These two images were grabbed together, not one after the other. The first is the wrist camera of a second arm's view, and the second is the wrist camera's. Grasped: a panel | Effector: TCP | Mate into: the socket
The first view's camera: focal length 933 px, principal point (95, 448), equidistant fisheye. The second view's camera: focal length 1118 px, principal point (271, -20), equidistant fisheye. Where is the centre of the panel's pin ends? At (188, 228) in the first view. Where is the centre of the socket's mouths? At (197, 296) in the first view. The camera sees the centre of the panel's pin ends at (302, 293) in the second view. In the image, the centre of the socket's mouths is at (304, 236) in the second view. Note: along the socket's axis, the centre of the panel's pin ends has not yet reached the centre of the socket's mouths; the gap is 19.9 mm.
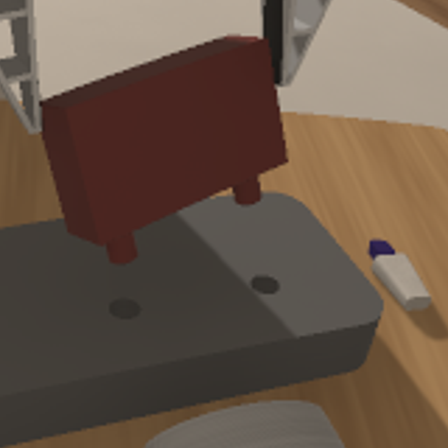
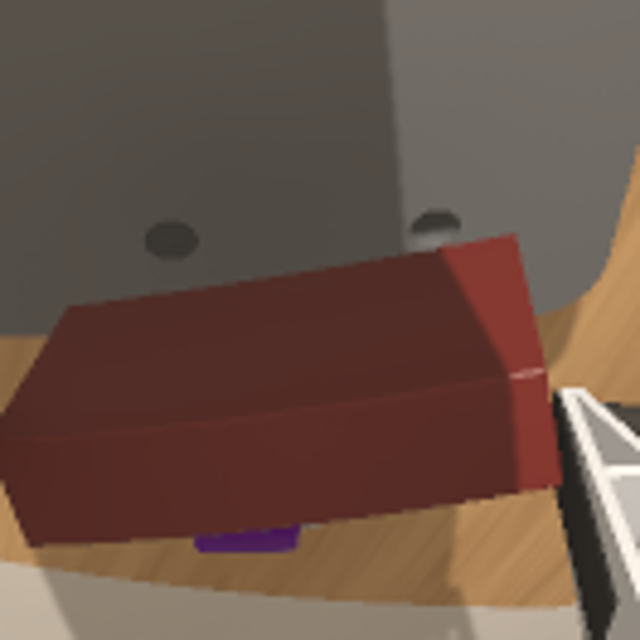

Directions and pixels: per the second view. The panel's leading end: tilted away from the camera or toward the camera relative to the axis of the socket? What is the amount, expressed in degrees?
Away, 19 degrees
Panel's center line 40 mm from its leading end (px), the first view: (160, 91)

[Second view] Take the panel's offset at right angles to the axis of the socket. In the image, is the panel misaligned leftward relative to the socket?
Yes

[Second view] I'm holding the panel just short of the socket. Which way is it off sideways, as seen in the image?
Left.
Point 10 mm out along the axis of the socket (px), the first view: (201, 268)

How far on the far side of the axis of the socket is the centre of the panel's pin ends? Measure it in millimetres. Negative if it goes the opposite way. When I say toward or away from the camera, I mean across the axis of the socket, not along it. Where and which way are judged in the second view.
-6.7

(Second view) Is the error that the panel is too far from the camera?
No
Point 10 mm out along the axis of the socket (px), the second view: (310, 277)
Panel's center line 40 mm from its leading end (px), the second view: (273, 442)

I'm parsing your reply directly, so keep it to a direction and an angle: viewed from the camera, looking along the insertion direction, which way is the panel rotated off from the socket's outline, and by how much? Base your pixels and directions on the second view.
counterclockwise 15°

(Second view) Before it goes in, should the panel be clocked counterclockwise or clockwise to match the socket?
clockwise

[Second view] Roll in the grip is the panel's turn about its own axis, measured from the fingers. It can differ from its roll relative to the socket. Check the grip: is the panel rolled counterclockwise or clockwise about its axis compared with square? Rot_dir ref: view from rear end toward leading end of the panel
Counterclockwise
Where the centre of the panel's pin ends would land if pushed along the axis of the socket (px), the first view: (180, 283)

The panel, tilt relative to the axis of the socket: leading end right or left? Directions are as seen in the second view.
Right

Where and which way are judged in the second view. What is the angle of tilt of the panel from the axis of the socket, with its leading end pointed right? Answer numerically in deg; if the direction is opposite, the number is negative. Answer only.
8
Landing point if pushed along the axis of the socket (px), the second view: (290, 208)
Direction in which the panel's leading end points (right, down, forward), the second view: [0.11, -0.18, 0.98]
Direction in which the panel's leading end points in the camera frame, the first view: [0.23, 0.79, 0.56]
